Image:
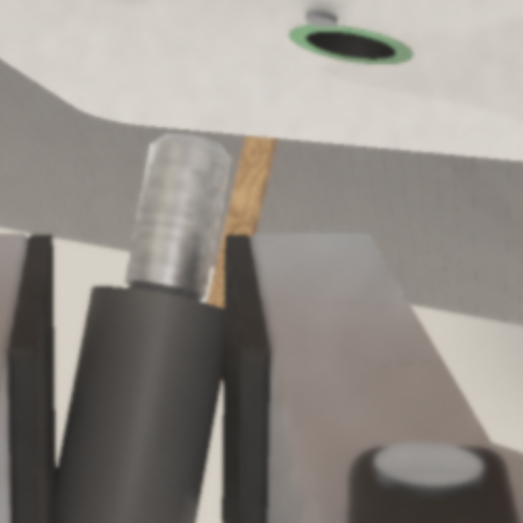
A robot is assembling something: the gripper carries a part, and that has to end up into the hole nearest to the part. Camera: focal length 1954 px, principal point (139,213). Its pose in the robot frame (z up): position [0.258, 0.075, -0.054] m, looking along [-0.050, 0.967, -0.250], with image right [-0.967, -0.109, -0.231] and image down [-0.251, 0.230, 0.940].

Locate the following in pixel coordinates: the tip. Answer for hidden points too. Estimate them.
(192,140)

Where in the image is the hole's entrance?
(350,44)

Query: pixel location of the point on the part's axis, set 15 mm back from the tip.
(151,360)

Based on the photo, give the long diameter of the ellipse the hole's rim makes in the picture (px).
92 px

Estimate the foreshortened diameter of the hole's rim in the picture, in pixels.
25 px

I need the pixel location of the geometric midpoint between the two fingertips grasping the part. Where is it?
(139,379)

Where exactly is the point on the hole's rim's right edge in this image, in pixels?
(396,53)

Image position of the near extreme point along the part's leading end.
(192,135)

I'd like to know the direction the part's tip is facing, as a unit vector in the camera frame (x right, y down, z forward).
[0.19, -0.97, 0.15]

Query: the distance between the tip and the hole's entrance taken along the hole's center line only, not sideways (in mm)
6.8 mm

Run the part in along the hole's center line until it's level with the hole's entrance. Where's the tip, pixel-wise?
(211,44)

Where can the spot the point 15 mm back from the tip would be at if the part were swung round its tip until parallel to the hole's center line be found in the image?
(149,359)

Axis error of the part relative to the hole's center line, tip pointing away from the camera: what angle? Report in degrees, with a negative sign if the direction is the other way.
-1

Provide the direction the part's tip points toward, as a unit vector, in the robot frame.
[0.06, -0.10, -0.99]

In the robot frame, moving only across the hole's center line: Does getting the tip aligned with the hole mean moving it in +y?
no

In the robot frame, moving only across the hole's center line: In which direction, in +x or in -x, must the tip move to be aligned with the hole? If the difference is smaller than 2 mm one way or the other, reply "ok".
-x

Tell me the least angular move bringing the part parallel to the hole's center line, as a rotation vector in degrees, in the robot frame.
[1, 1, 0]

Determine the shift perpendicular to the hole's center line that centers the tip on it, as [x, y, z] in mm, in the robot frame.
[-8.2, -7.2, 0.2]

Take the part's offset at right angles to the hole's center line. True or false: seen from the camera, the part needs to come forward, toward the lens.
True

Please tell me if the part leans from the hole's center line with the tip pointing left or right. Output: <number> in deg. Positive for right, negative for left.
0

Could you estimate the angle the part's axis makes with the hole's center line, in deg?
1°
